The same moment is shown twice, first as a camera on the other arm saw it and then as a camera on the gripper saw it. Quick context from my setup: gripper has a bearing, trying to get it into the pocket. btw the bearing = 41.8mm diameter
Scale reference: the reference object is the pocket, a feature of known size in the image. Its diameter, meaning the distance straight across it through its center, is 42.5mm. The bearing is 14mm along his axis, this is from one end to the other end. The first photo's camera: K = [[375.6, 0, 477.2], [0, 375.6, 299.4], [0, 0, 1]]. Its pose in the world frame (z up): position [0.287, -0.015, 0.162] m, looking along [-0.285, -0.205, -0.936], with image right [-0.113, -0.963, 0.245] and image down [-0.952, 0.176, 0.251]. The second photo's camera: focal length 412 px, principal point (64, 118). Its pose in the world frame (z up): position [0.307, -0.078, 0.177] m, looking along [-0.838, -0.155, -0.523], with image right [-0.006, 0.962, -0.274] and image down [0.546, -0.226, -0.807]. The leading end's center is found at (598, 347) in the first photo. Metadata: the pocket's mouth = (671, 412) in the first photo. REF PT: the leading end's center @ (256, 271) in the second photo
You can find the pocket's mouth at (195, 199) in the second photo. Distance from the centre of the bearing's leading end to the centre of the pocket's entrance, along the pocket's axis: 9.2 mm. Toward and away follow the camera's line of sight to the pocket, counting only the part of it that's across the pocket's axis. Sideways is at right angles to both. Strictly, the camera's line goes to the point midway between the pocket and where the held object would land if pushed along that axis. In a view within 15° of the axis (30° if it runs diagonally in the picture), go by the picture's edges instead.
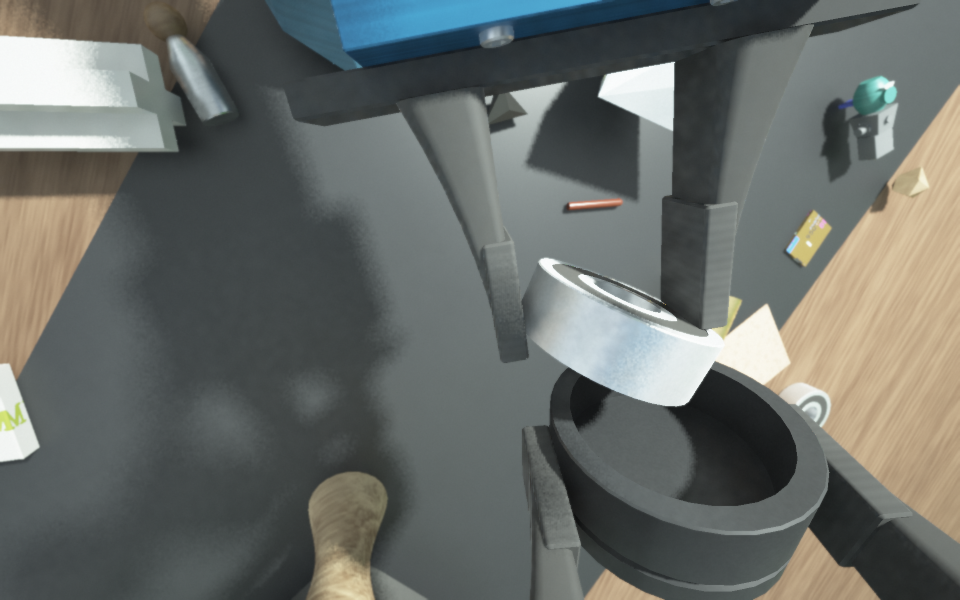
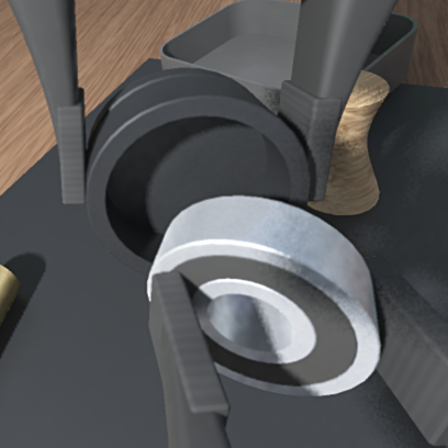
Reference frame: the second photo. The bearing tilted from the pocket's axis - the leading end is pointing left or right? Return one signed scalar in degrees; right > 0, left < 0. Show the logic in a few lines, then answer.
Leading end at (256, 271)
10 mm back along its center line: (251, 308)
If it were straight, that would be at (274, 308)
The difference has a component of 21.9 px left
At about 5.1 px/mm, that's 21.9 / 5.1 = 4.3 mm
Its tail end leans asin(4.3 / 10) = 25° that way, so its leading end points right
So: +25

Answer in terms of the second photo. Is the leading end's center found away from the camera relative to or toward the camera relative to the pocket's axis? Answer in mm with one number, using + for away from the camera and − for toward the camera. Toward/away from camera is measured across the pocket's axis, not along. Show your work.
The second photo: leading end at (256, 271), pocket at (195, 199)
The first photo: leading end at (598, 347), pocket at (671, 412)
Let g be the gap along the axis, d the offset away from the second photo's camera, and s the offset to the right in the second photo
s ≈ 5.4 mm
In the second photo it looks 18.9 mm out along the axis: 0.59 g + 0.81 d - 0.04 s = 18.9
In the first photo it looks -17.4 mm across the axis (right is positive): -0.86 d - 0.51 s = -17.4
Solving: g = 9.0 mm, d = 17.0 mm
So: +17.0

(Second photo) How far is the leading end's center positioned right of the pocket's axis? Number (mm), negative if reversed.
+5.4
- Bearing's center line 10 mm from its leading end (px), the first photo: (618, 310)
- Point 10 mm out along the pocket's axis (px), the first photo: (679, 375)
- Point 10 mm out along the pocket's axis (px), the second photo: (206, 226)
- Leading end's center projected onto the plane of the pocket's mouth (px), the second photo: (242, 244)
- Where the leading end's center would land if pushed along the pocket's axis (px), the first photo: (595, 378)
